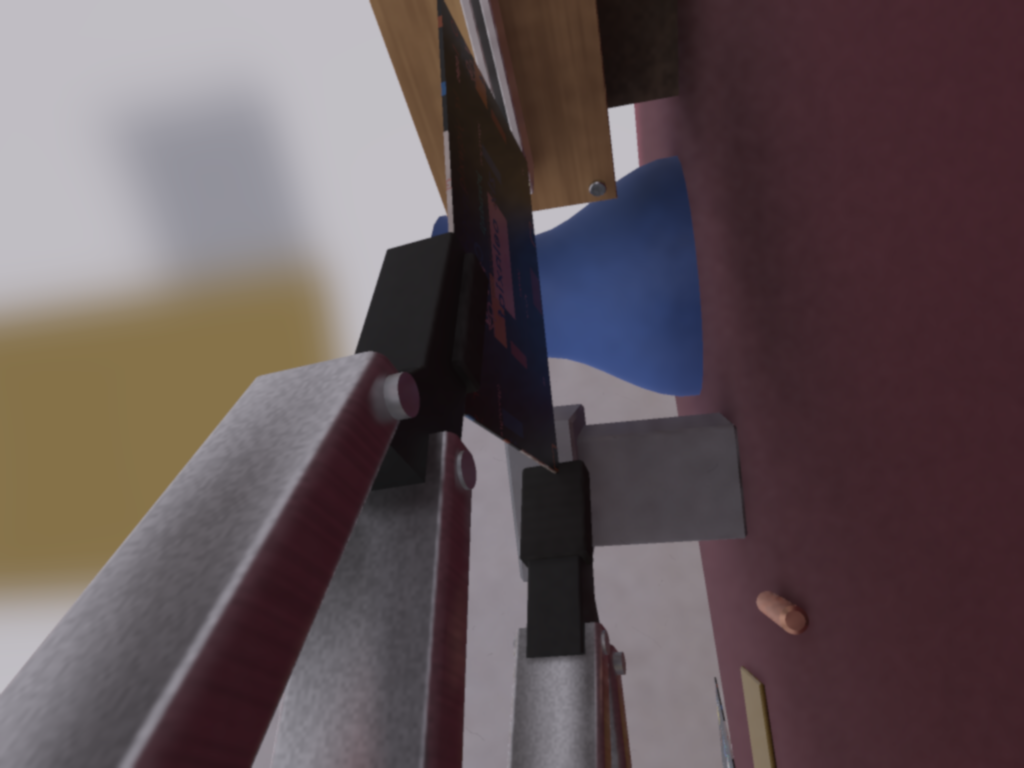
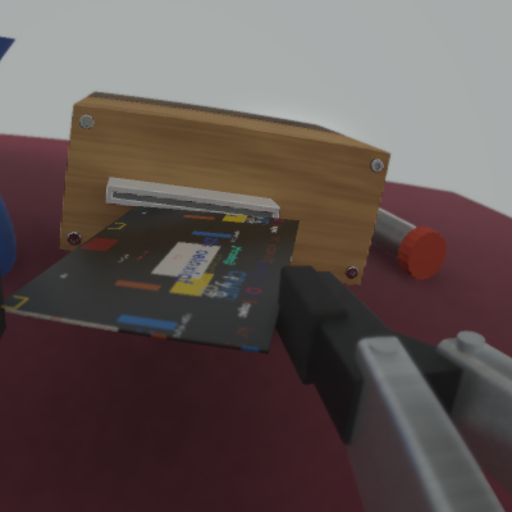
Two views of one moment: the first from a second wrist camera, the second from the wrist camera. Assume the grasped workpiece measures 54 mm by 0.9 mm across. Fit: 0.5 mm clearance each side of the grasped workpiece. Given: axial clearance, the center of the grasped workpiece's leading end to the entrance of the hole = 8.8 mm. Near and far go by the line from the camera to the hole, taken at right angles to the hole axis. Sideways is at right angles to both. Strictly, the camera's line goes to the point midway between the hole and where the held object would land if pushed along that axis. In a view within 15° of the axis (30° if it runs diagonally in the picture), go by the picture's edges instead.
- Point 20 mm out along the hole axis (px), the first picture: (494, 141)
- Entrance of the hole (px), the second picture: (194, 205)
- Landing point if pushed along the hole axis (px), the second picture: (212, 207)
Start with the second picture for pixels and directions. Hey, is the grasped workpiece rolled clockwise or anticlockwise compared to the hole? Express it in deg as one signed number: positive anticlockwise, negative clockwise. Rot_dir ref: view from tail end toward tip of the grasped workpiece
8
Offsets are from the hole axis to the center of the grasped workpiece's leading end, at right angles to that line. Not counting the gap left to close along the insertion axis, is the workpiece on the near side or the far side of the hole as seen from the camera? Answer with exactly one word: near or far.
far
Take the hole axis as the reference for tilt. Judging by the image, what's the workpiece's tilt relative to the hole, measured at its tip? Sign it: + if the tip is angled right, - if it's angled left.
17°
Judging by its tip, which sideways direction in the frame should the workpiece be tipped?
Left
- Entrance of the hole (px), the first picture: (498, 96)
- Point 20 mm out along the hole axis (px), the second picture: (200, 221)
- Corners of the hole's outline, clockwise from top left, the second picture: (114, 192), (272, 213), (271, 218), (113, 197)
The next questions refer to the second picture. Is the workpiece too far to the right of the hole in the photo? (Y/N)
Y
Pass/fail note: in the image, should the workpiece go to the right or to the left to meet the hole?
To the left
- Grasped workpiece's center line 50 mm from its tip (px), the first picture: (505, 280)
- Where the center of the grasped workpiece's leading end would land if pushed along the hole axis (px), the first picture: (491, 72)
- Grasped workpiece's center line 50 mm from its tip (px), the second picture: (173, 265)
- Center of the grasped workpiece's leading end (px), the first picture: (489, 91)
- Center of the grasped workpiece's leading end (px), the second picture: (215, 213)
